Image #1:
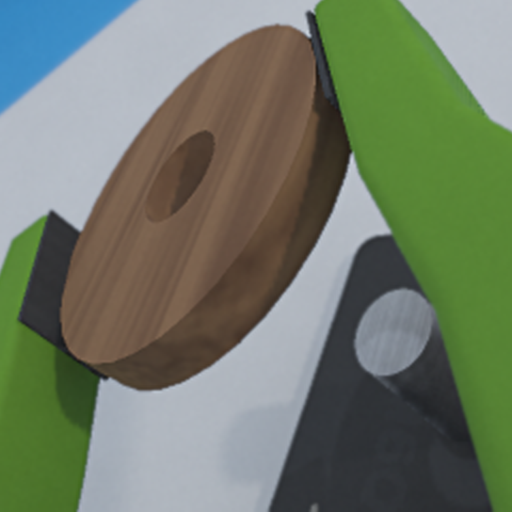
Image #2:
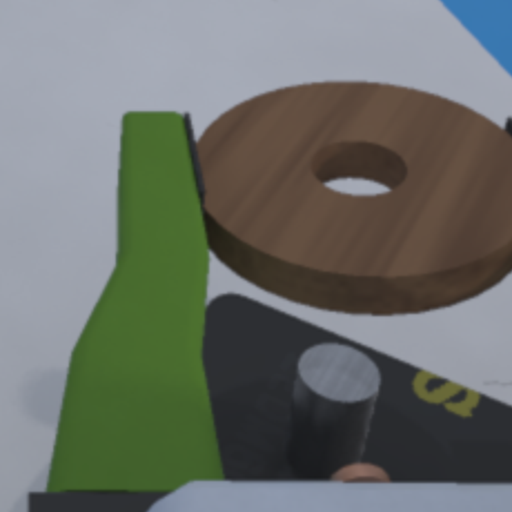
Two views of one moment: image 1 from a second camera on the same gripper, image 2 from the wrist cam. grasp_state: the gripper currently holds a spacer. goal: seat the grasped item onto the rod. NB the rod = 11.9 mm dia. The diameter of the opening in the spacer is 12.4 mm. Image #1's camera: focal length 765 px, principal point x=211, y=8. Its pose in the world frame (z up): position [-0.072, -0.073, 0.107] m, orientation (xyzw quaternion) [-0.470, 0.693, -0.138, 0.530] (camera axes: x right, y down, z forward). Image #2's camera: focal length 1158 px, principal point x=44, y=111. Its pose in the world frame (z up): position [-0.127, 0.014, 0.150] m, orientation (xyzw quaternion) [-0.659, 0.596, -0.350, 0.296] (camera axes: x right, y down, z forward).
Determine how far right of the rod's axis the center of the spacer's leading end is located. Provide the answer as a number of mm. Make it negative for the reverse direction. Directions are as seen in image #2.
-2.5
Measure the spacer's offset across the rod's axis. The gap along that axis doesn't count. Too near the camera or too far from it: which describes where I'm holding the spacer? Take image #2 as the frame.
Too near the camera.
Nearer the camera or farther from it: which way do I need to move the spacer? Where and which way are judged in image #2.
Farther from it.
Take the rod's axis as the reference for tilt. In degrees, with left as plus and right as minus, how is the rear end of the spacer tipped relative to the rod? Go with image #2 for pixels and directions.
+5°
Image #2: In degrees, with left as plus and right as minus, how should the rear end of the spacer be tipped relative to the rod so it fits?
-5°
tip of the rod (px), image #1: x=392, y=330
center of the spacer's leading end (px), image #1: x=219, y=204
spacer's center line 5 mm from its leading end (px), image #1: x=188, y=181
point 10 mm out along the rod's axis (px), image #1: x=345, y=289
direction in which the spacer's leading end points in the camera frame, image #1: [0.74, 0.60, 0.29]
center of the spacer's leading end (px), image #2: x=355, y=205
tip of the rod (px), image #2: x=339, y=371
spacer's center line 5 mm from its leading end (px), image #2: x=357, y=175
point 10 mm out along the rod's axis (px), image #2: x=349, y=321
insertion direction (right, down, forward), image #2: [-0.02, 0.84, 0.53]
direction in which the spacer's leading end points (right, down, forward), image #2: [0.08, 0.84, 0.53]
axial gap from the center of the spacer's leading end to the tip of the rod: 30.9 mm
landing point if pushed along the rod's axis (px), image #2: x=321, y=371
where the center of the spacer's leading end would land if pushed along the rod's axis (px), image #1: x=376, y=340
